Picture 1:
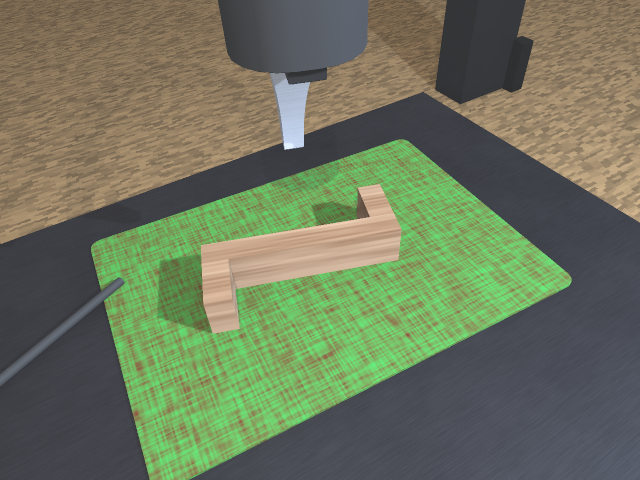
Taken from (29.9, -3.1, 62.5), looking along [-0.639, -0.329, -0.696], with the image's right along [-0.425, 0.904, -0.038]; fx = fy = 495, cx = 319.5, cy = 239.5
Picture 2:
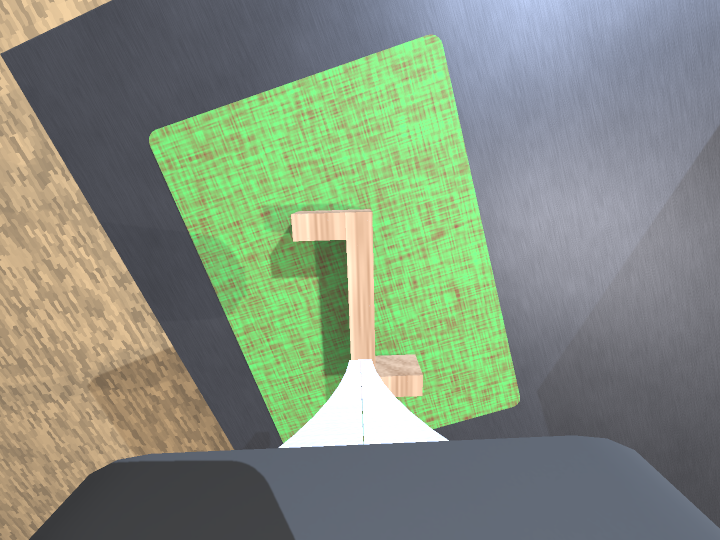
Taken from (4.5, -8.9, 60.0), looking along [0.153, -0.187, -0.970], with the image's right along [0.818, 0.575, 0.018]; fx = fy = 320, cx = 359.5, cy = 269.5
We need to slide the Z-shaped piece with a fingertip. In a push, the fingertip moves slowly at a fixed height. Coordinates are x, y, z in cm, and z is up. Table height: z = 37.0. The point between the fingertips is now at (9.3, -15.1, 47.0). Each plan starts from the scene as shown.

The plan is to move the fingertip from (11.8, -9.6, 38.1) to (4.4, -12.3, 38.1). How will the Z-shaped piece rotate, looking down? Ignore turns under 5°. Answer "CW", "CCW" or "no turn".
CCW

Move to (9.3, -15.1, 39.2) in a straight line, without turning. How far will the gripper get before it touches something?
About 7.0 cm

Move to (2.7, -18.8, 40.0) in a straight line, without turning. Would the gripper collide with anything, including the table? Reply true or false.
false

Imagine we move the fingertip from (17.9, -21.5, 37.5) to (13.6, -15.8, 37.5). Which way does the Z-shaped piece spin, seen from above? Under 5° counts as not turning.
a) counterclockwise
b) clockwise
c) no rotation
a

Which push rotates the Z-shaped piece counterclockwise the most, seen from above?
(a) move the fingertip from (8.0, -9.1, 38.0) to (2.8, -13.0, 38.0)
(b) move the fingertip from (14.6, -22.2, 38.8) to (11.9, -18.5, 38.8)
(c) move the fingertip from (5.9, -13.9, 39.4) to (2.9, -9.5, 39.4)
(a)
